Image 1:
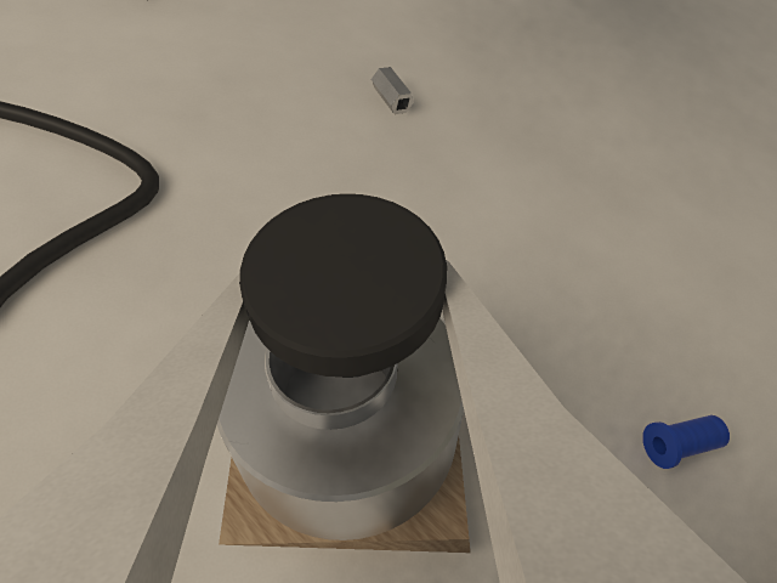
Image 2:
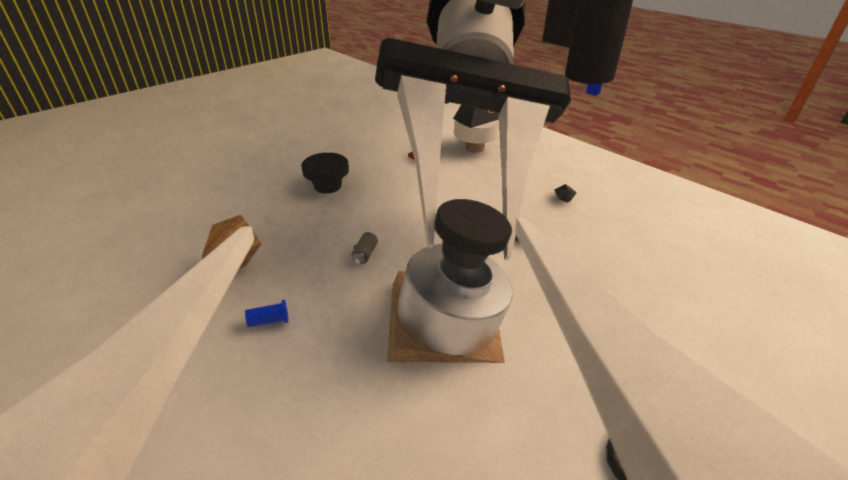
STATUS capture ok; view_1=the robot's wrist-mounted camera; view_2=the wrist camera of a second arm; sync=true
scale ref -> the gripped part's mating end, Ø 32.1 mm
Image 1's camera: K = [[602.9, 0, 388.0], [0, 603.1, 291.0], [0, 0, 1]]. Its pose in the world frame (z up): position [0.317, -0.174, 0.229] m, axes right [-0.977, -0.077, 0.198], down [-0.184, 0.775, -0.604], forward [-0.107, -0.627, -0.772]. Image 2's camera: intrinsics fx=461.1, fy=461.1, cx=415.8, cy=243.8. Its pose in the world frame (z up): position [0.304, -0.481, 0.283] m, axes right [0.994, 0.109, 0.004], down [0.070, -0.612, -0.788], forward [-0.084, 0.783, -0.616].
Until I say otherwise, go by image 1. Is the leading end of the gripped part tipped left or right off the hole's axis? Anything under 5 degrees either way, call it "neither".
neither

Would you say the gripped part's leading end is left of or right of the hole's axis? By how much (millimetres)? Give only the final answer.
Right, 6 mm

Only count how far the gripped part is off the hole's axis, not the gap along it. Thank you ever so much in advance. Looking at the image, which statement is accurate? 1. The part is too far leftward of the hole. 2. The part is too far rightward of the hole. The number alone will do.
2

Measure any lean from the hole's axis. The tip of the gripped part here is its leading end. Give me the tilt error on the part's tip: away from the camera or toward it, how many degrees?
Away from the camera, 1.9°

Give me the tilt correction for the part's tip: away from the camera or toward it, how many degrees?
Toward the camera, 1.9°
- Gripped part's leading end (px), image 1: (349, 330)
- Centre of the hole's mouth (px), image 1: (331, 353)
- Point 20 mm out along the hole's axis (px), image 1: (324, 309)
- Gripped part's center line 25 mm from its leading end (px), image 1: (344, 269)
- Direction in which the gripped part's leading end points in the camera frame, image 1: [0.00, 0.59, 0.81]
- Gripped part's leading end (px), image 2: (463, 254)
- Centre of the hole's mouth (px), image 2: (467, 269)
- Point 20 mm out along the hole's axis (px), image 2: (476, 244)
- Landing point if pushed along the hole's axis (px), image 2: (458, 267)
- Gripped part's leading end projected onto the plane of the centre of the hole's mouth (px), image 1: (351, 353)
